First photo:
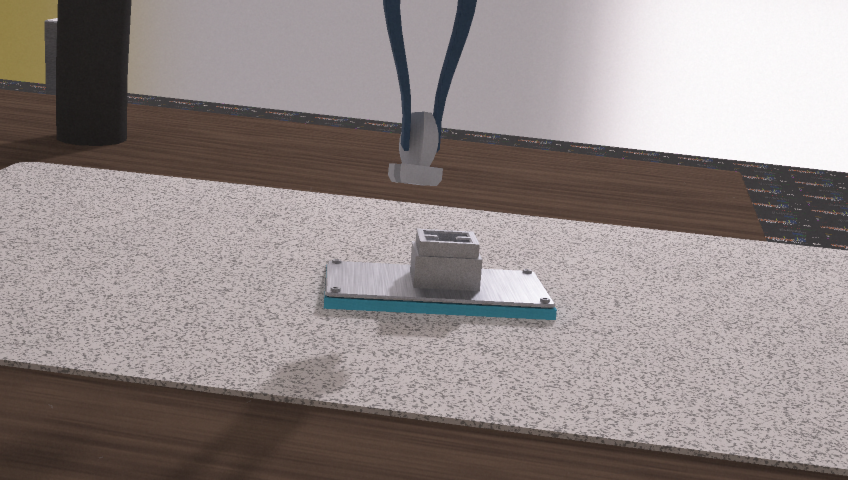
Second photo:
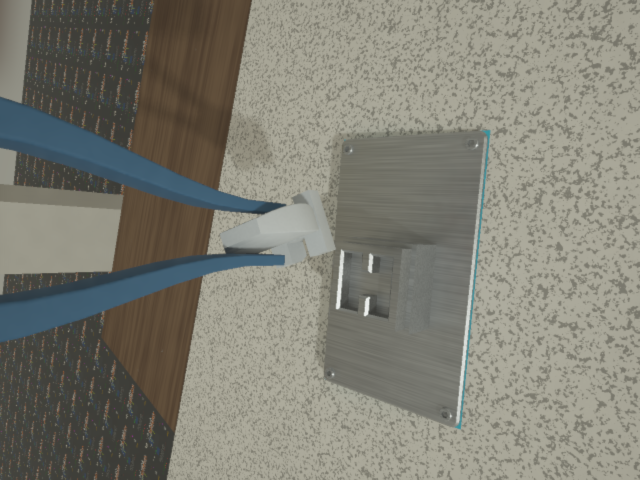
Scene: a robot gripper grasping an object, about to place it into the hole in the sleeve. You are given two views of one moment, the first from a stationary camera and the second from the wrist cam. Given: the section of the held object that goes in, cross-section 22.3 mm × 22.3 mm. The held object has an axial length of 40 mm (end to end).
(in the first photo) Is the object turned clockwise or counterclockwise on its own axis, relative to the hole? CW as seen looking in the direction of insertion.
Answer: Counterclockwise

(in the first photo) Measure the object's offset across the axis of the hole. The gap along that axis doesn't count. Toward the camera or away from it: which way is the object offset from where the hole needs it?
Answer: Toward

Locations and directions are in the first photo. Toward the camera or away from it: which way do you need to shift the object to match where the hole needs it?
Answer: Away

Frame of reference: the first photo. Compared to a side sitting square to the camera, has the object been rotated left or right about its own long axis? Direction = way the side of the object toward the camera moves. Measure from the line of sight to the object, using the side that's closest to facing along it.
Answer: Right

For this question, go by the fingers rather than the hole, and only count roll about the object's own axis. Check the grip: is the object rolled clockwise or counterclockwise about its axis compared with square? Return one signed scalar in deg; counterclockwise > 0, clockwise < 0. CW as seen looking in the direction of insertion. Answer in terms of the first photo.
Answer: 19

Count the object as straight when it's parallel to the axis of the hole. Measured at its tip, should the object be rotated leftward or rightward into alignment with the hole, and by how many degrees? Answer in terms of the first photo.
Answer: Rightward, 2°

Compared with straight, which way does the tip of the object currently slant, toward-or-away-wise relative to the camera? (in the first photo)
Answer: Toward the camera

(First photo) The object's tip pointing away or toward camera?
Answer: toward

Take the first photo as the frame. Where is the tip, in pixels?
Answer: (413, 183)

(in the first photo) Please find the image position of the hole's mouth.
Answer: (447, 236)

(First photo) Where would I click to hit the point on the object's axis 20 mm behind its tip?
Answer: (417, 148)

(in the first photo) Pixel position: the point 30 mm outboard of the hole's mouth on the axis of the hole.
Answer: (451, 184)

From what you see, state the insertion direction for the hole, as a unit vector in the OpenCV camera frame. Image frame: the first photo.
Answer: [-0.07, 0.97, 0.22]

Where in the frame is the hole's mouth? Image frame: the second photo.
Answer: (363, 284)

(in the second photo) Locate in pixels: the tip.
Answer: (306, 229)

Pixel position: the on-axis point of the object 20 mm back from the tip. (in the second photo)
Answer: (276, 231)

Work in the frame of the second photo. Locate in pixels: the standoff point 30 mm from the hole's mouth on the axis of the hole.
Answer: (318, 289)

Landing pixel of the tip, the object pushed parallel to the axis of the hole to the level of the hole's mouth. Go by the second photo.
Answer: (353, 231)

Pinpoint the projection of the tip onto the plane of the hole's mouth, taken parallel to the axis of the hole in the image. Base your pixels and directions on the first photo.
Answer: (410, 237)

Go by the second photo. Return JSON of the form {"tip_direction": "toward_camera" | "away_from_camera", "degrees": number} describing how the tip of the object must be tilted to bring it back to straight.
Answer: {"tip_direction": "toward_camera", "degrees": 10}

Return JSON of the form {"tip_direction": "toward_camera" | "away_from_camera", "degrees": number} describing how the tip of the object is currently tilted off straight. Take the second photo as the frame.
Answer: {"tip_direction": "away_from_camera", "degrees": 10}
